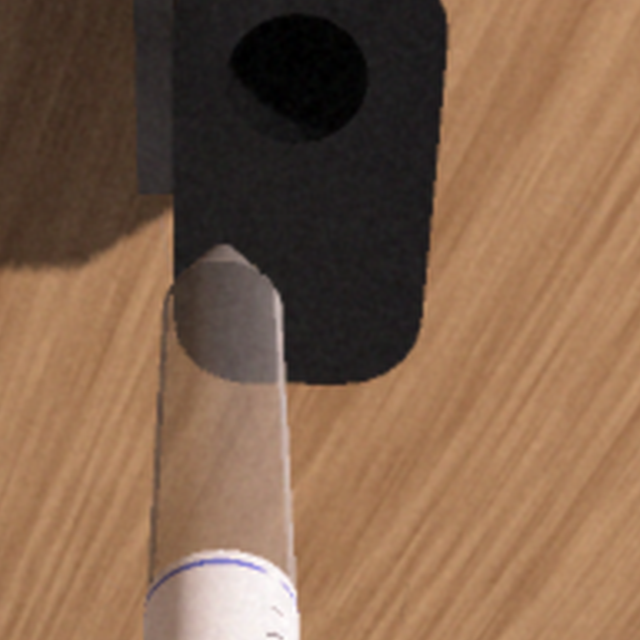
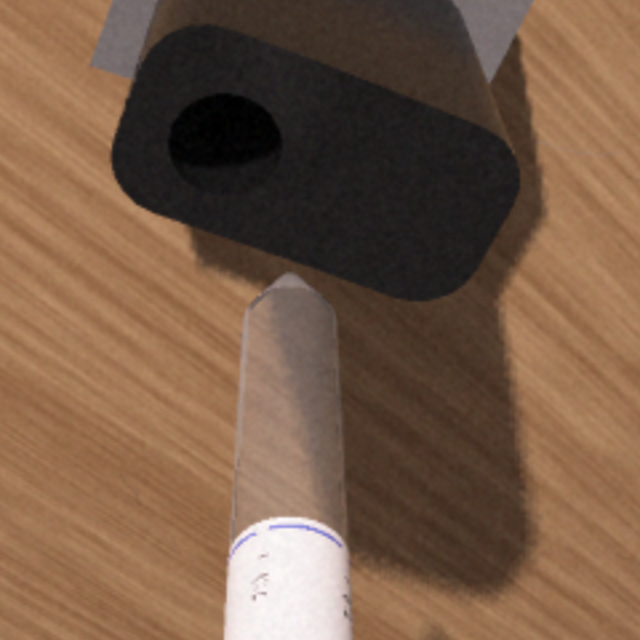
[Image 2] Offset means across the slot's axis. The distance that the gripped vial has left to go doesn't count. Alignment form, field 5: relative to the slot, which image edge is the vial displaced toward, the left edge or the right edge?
Right edge
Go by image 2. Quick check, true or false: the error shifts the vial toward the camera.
False
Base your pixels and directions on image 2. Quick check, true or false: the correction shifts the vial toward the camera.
True
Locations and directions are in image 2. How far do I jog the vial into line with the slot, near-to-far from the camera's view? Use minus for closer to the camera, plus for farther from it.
-11.8 mm
